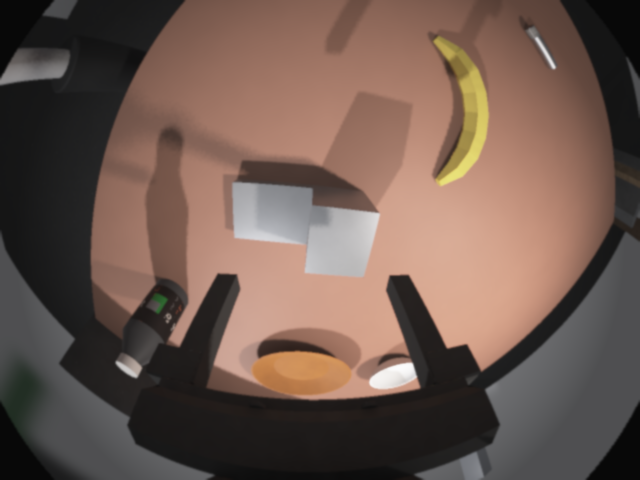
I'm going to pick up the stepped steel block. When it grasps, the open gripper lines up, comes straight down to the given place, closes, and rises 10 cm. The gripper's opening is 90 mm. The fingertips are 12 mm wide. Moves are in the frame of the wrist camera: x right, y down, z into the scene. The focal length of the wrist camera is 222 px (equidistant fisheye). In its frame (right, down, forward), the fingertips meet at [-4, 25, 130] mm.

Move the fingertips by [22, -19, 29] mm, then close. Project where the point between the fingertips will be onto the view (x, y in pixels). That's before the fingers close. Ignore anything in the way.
[344, 247]

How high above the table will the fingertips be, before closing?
70 mm

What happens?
The fingers miss it, and close on air.

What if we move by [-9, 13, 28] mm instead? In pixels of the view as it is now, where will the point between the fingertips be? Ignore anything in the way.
[301, 292]

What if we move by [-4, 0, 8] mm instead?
[306, 279]

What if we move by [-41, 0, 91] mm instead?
[275, 264]

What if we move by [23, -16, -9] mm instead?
[353, 256]

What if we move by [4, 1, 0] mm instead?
[320, 283]

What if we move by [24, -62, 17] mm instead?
[349, 185]

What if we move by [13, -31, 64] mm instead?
[329, 232]

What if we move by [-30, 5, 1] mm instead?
[263, 288]
